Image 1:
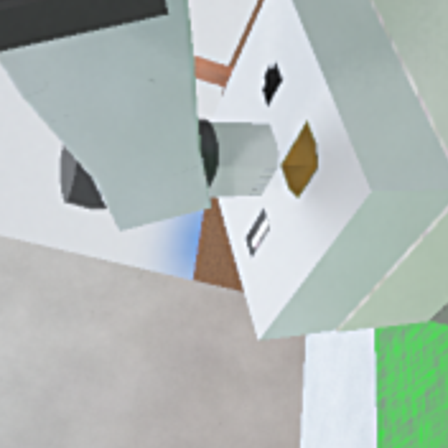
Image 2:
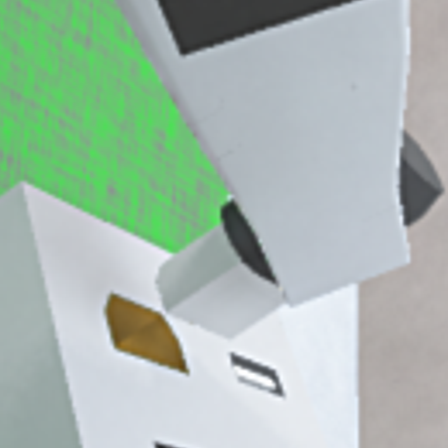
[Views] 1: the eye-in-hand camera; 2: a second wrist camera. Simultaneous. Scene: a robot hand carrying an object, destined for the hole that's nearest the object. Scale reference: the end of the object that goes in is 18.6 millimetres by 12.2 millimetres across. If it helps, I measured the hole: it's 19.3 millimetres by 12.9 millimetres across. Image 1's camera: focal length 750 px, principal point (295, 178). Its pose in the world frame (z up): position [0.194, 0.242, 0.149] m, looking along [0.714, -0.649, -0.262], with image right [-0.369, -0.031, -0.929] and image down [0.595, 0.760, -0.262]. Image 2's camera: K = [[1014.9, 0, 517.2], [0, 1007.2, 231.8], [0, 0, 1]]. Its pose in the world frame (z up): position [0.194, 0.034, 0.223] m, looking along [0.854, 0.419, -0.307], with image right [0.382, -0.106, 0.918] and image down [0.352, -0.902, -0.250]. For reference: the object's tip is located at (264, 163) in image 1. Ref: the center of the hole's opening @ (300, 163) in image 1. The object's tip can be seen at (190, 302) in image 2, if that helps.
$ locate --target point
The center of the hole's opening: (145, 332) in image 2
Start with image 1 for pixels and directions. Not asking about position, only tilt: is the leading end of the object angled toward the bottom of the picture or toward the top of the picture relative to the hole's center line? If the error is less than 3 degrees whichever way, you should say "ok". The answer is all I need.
ok
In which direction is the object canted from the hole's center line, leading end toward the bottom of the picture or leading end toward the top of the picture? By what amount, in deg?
0 degrees
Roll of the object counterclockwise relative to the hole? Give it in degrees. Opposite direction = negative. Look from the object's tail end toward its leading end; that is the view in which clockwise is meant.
0
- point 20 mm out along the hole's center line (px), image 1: (233, 163)
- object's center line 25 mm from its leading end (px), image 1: (174, 163)
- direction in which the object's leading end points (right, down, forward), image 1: [0.88, -0.01, 0.47]
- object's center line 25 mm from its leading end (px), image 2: (296, 230)
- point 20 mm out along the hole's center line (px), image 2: (228, 276)
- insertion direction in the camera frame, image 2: [-0.83, 0.54, 0.15]
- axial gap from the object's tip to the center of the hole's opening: 10.9 mm
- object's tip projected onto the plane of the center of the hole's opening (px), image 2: (145, 332)
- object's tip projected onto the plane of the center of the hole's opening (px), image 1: (300, 163)
